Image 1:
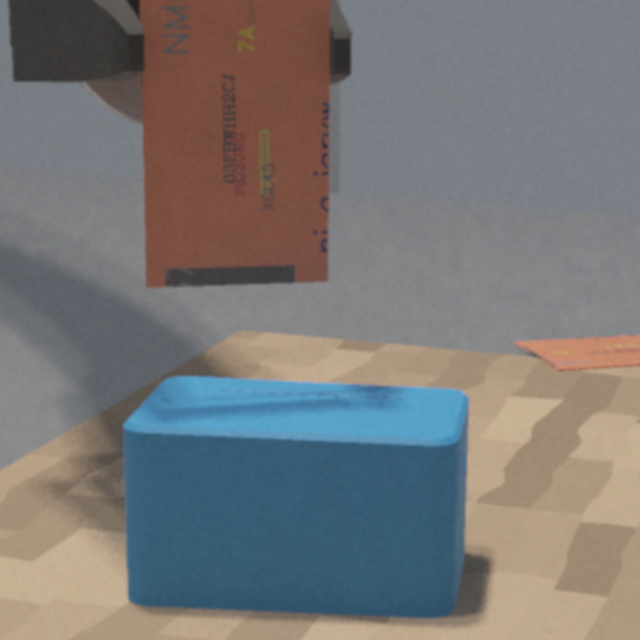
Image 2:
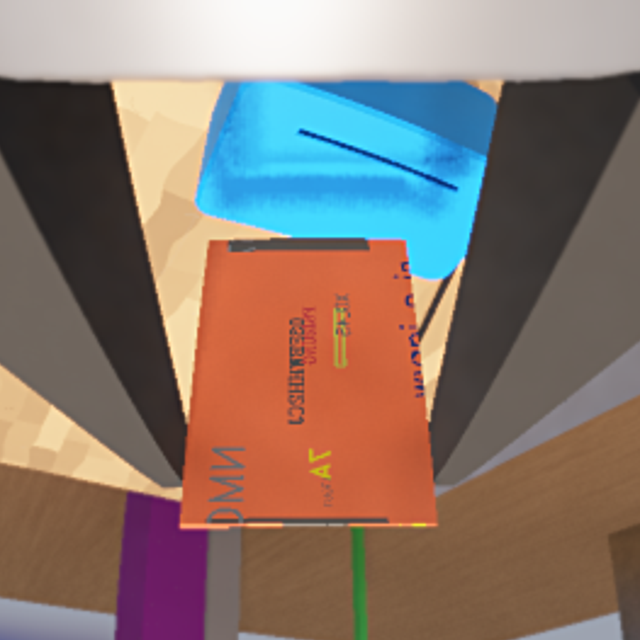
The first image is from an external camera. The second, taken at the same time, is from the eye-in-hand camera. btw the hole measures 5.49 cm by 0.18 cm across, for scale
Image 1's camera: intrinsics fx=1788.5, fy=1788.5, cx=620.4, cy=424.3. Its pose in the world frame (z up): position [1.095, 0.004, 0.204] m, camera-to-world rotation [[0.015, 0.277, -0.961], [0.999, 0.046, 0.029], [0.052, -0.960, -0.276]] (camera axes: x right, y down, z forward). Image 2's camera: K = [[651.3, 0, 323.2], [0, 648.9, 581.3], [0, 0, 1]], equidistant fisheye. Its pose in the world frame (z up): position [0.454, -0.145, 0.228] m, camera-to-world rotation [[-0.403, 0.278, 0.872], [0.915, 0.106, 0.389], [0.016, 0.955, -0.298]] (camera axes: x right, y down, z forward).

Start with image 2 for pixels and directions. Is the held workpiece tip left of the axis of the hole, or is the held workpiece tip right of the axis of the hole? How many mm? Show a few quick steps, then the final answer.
Tip at [307, 238], hole at [382, 160]
Gap along the axis ≈ 35.8 mm
Pushed straight in, it lands at [307, 165]
Its miss has a component of 75.8 px left
Scale that way ≈ 3.27 px/mm
Offset = 75.8 / 3.27 = 23.2 mm
=> left, 23.2 mm
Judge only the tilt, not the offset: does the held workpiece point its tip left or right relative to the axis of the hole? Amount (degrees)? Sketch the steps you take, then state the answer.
Tip at [307, 238]
50 mm back along its center line: [307, 382]
If it were straight, that would be at [307, 382]
The difference has a component of 0.0 px right
At about 4.32 px/mm, that's 0.0 / 4.32 = 0.0 mm
Its back end leans asin(0.0 / 50) = 0° that way
=> 0 degrees
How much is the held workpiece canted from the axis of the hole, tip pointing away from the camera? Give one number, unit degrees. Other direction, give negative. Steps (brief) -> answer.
Tip at [307, 238]
50 mm back along its center line: [307, 382]
If it were straight, that would be at [307, 382]
The difference has a component of 0.0 px towards the camera
At about 2.45 px/mm, that's 0.0 / 2.45 = 0.0 mm
Its back end leans asin(0.0 / 50) = 0° that way
=> 0
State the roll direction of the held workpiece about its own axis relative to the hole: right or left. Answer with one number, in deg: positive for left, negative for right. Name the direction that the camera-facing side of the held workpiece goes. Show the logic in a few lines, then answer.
Across its tip, its midline runs from [213, 241] to [400, 240]
Matched to the hole, that would run from [217, 214] to [390, 264]
So it's rolled about 23° left
=> 23
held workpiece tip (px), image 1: [238, 284]
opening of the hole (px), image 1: [312, 394]
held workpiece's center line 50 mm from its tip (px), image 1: [237, 115]
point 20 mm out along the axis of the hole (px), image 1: [312, 331]
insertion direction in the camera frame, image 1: [-0.05, 0.96, 0.28]
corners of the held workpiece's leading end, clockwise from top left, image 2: [213, 239], [400, 238], [400, 241], [214, 242]
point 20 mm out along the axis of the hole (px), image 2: [387, 198]
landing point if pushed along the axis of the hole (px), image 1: [239, 400]
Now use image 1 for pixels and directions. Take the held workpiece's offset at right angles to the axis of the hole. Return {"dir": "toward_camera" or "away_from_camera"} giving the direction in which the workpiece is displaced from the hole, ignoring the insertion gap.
{"dir": "toward_camera"}
